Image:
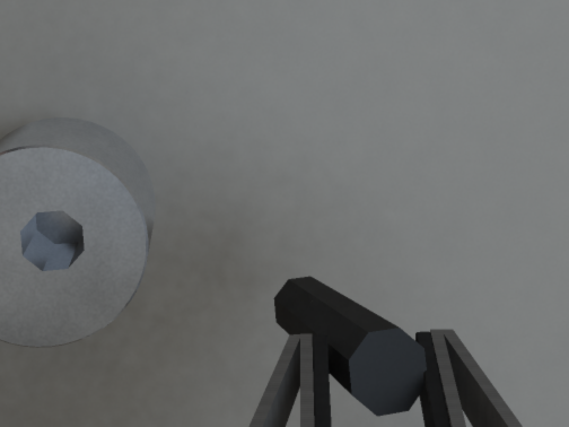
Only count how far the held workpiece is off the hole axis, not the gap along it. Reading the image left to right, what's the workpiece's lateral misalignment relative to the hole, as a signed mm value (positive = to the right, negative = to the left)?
+55 mm
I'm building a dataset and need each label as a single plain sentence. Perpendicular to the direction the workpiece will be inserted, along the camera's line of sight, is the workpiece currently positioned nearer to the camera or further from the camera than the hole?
It is positioned further from the camera.
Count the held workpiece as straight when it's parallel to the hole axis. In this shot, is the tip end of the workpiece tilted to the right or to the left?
It's tilted to the left.
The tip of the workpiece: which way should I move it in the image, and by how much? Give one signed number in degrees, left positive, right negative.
-5.1°
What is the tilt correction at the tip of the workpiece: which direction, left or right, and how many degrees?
Right, 5.1°
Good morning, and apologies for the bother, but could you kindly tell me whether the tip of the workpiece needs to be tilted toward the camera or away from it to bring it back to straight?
Toward
